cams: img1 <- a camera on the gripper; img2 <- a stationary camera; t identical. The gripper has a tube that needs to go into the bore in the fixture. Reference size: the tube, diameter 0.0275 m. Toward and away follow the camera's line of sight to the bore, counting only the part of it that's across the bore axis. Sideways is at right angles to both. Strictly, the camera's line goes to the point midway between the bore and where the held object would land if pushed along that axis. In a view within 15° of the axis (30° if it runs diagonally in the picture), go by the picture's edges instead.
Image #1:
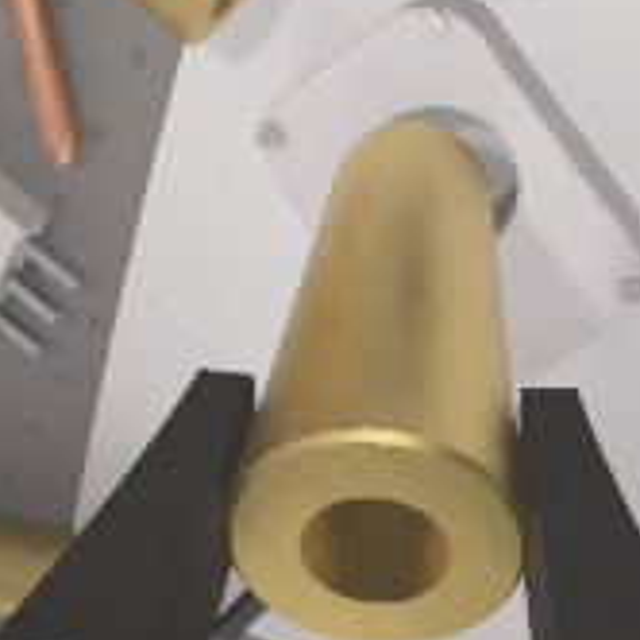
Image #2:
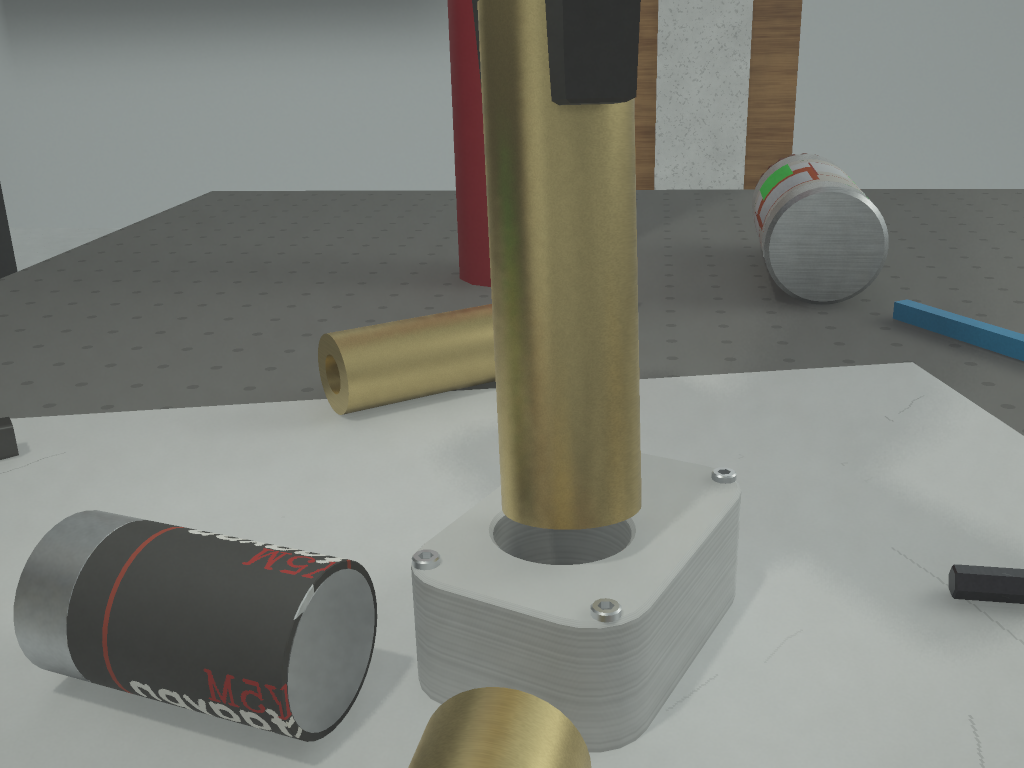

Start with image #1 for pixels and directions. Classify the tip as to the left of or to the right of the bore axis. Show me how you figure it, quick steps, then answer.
Tip at (411, 194), bore at (440, 183)
Gap along the axis ≈ 7.0 mm
Pushed straight in, it lands at (418, 183)
Its miss has a component of 20.2 px left
Scale that way ≈ 5.53 px/mm
Offset = 20.2 / 5.53 = 3.7 mm
Answer: Left
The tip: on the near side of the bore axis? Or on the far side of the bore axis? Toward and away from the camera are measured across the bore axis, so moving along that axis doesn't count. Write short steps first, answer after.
Image #1: tip at (411, 194), bore at (440, 183)
Image #2: tip at (571, 505), bore at (562, 528)
Let g be the gap along the axis, d the offset away from image #1's camera, and s the offset to the right in image #1
s ≈ -3.7 mm
In image #1 it looks 4.0 mm out along the axis: 0.34 g + 0.94 d + 0.03 s = 4.0
In image #2 it looks 4.5 mm out along the axis: 0.88 g + 0.01 d + 0.47 s = 4.5
Solving: g = 7.1 mm, d = 1.8 mm
Answer: Far side
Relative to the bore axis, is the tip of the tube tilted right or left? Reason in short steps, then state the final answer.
Tip at (411, 194)
50 mm back along its center line: (397, 328)
If it were straight, that would be at (346, 313)
The difference has a component of 52.1 px right
At about 7.8 px/mm, that's 52.1 / 7.8 = 6.7 mm
Its back end leans asin(6.7 / 50) = 8° that way, so its tip points left
Answer: Left
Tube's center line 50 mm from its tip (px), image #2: (562, 250)
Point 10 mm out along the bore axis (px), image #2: (561, 483)
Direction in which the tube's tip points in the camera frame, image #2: [0.04, 0.98, 0.21]
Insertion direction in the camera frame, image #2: [0.02, 0.94, 0.34]
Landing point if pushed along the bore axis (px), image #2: (571, 536)
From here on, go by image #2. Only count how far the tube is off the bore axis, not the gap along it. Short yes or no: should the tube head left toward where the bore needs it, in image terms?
Yes
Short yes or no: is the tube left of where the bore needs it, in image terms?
No
